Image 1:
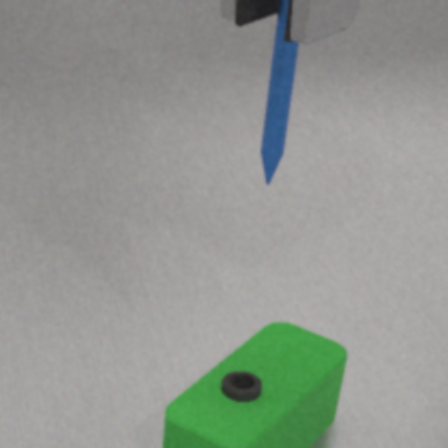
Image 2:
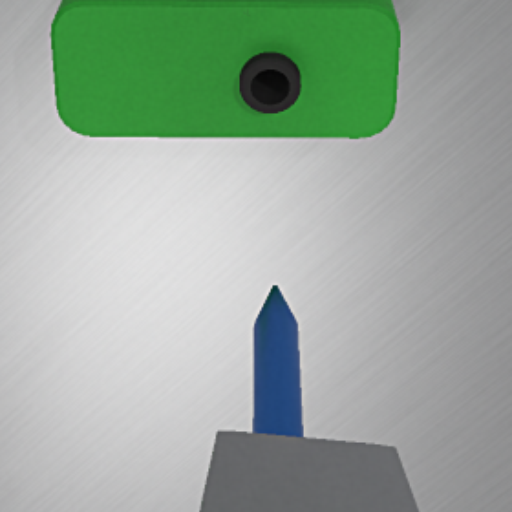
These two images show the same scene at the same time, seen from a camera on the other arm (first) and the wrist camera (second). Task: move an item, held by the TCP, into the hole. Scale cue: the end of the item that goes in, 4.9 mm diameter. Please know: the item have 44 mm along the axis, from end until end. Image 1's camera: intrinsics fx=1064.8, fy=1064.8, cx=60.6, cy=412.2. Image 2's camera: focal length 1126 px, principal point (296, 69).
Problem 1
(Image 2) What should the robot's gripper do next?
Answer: It's lined up and straight, so push it straight in.
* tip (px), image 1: (267, 184)
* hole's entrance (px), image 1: (242, 381)
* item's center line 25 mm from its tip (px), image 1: (283, 69)
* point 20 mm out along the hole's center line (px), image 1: (251, 312)
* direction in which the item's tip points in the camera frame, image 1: [0.00, 0.78, 0.62]
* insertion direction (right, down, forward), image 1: [0.00, 0.78, 0.62]
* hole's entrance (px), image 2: (270, 87)
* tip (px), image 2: (275, 287)
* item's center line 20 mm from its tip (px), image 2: (277, 407)
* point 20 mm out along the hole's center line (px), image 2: (271, 149)
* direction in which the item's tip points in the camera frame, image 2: [-0.03, -0.43, 0.90]
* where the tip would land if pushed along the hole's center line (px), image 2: (271, 87)
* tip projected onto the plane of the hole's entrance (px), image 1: (241, 381)
